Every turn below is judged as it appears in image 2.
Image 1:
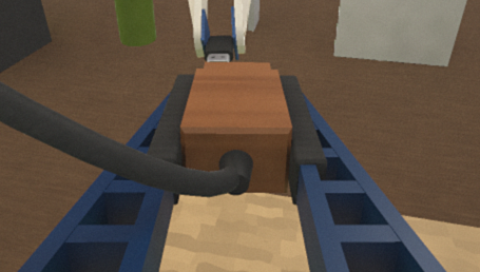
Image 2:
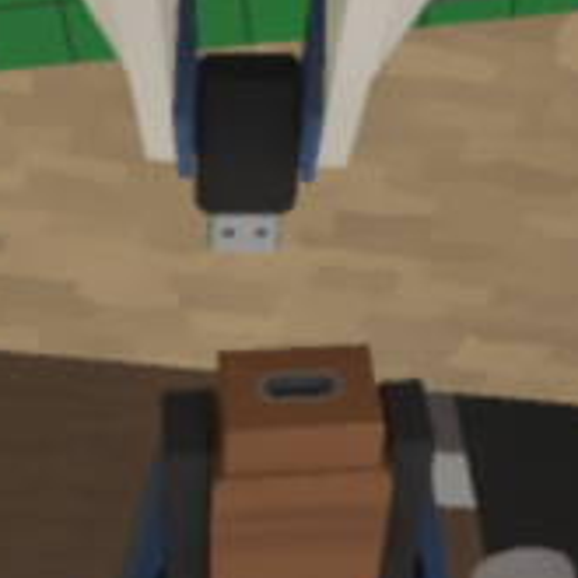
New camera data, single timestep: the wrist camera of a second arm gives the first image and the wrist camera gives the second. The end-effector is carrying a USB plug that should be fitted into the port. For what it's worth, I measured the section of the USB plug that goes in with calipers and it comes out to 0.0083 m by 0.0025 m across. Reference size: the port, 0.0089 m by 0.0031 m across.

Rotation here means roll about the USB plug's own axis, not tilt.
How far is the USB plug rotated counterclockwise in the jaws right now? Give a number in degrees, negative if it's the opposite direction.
3.9

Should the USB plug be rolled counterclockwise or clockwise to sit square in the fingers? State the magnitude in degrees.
Clockwise, 3.9°

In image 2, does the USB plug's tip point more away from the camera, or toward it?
Away
